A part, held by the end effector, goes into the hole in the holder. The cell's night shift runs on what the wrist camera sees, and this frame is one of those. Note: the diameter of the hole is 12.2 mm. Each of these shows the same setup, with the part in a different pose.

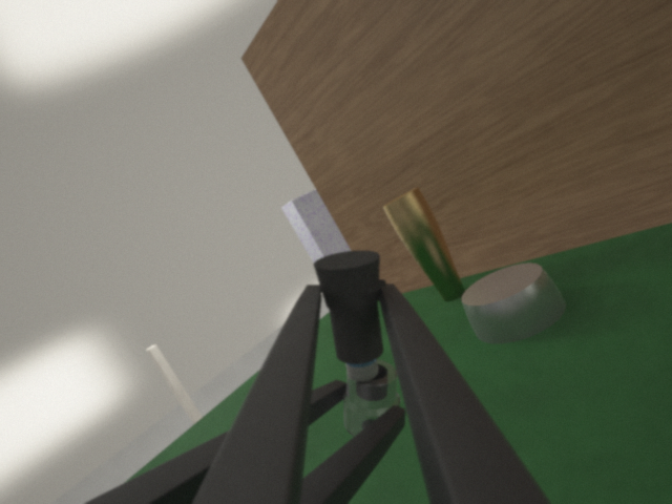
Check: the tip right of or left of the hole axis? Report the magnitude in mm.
3.4 mm left

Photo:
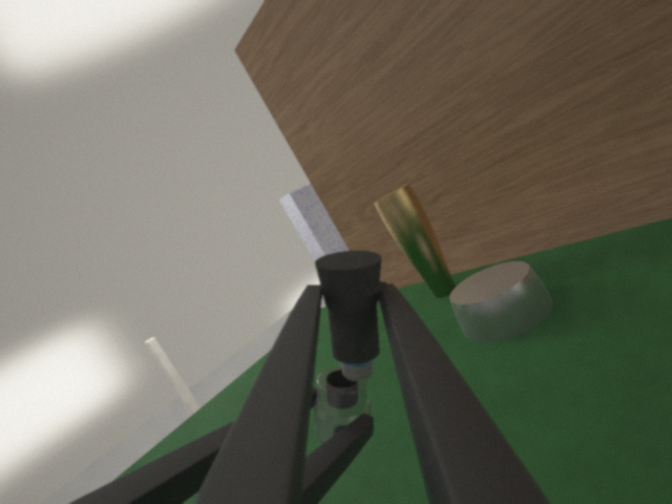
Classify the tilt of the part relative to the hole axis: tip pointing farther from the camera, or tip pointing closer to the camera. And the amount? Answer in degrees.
0°
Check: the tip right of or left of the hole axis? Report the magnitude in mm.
6.0 mm right

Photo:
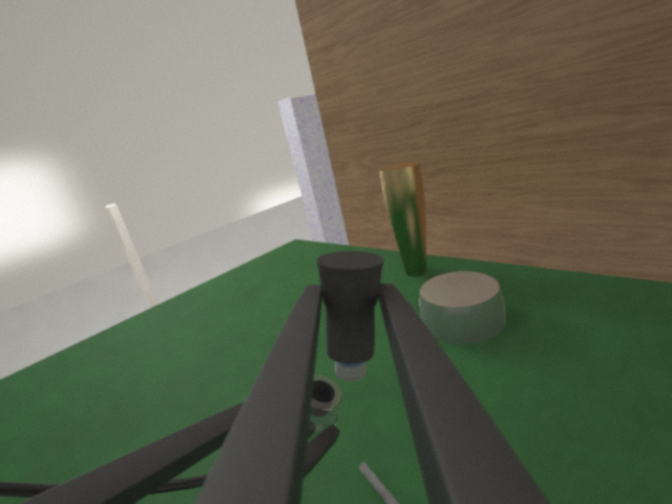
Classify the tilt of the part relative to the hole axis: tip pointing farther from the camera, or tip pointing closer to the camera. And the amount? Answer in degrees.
8° closer
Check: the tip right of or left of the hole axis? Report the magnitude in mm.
7.9 mm right

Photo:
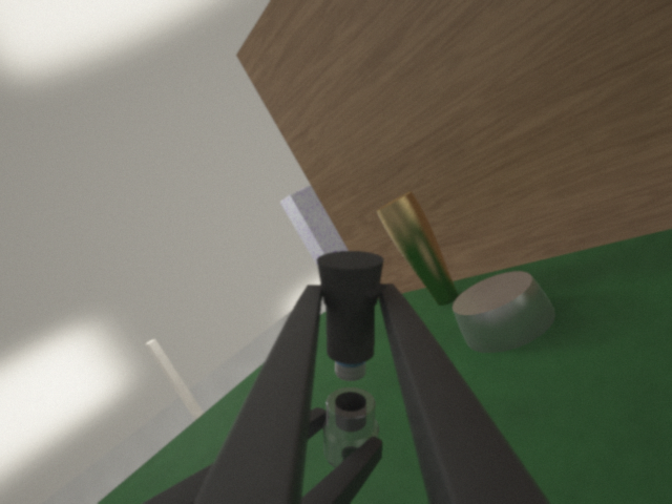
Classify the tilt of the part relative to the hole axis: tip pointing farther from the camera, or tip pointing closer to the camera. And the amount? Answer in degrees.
0°
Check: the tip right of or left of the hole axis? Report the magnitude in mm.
0.0 mm

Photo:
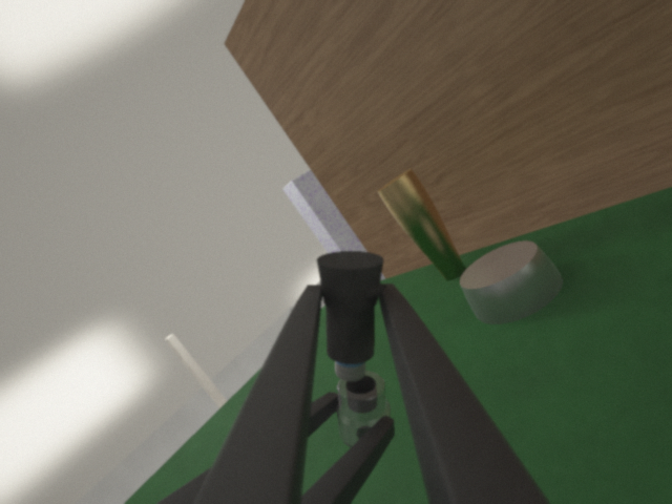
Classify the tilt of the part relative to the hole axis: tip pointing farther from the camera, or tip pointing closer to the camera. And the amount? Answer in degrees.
3° closer
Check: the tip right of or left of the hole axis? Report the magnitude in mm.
3.5 mm left

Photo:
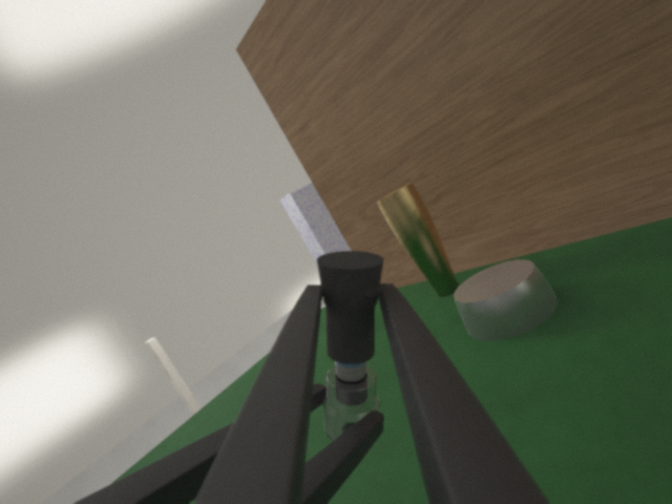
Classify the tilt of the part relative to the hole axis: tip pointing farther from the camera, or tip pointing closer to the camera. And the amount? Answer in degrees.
0°
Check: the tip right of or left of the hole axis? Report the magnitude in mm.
0.3 mm left

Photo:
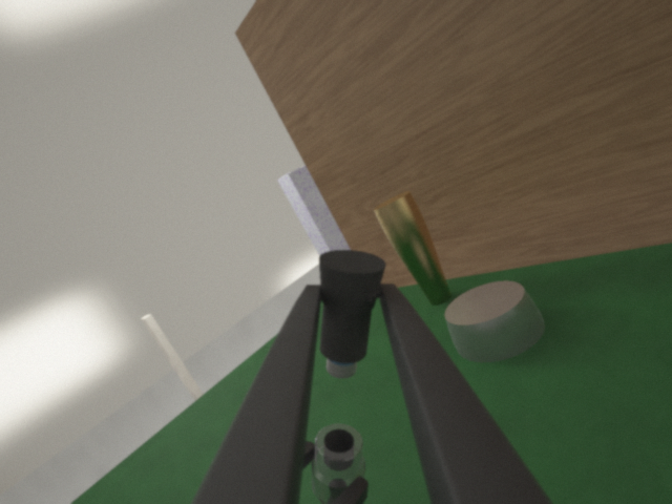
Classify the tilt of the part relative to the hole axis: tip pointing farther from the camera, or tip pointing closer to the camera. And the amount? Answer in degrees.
0°
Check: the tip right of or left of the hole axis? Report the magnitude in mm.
0.1 mm right

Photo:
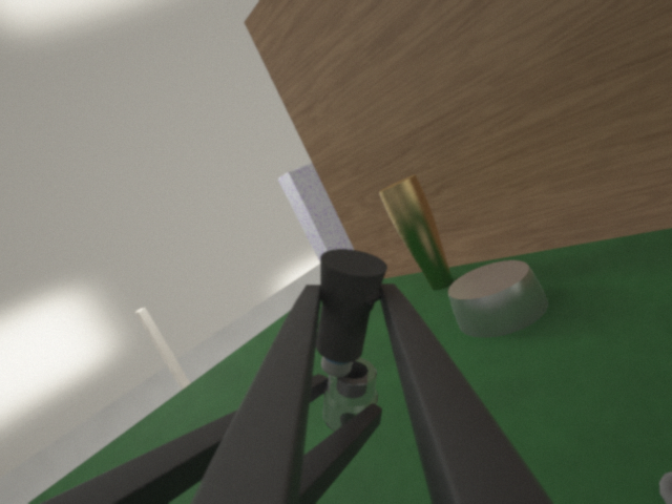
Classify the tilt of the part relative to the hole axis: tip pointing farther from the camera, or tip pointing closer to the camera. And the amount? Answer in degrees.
3° farther
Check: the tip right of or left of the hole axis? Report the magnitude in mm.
6.7 mm left
